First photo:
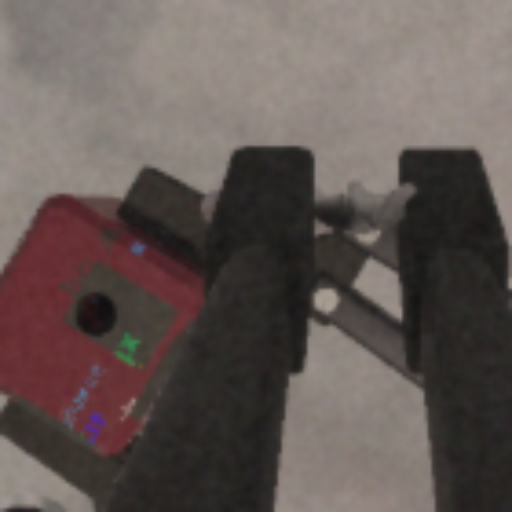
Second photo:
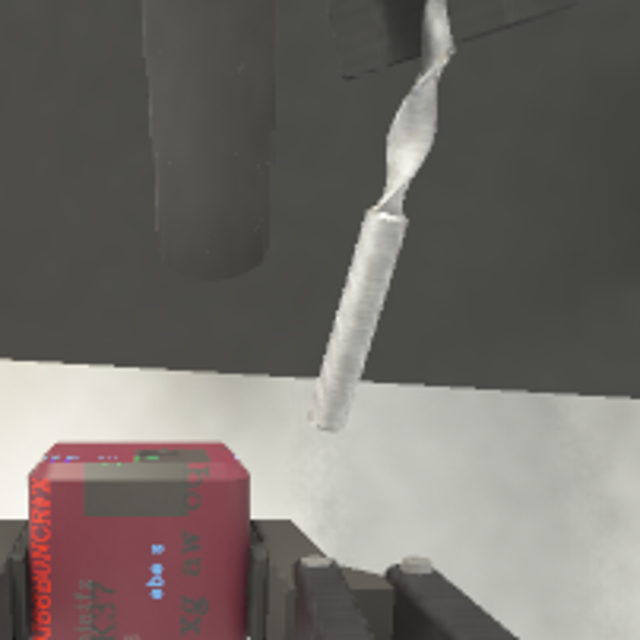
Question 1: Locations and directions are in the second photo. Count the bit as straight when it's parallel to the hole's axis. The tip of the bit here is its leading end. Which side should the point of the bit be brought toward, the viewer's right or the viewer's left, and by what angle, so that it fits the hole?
The viewer's right, 12°

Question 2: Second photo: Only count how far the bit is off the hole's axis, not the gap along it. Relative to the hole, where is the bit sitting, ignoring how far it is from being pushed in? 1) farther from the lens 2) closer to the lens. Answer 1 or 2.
2

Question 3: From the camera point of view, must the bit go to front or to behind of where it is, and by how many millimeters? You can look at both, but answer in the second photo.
To behind, 7 mm

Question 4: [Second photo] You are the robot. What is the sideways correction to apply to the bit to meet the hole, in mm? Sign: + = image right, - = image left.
-29 mm

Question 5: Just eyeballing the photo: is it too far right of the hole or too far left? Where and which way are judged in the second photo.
It's too far right.

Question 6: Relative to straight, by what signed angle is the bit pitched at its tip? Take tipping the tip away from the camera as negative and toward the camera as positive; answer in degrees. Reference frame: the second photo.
-16°
